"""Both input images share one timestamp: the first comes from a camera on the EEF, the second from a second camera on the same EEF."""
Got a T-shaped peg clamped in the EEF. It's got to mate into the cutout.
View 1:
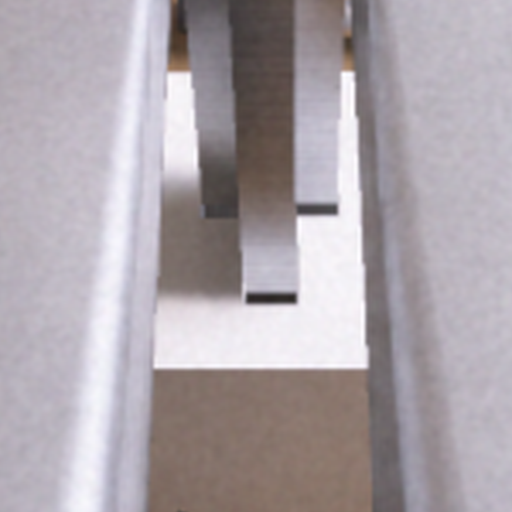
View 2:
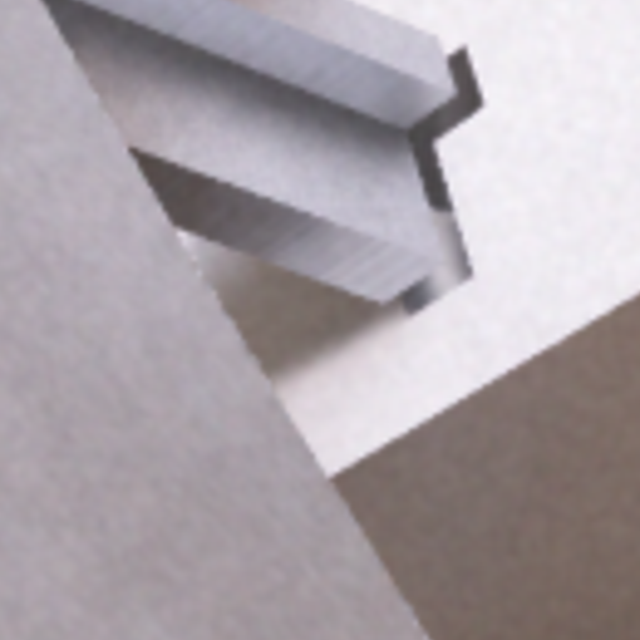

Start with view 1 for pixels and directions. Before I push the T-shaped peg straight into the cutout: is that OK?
Yes. It's lined up and straight, so slide it straight in.
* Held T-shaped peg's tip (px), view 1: (269, 228)
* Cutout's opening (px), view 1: (269, 238)
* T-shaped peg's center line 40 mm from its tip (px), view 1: (264, 28)
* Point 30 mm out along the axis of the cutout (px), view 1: (266, 95)
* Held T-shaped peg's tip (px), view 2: (389, 186)
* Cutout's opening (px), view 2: (411, 196)
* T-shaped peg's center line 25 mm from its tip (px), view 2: (117, 81)
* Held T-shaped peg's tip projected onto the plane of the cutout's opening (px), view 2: (411, 194)
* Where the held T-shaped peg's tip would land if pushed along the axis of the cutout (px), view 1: (270, 237)
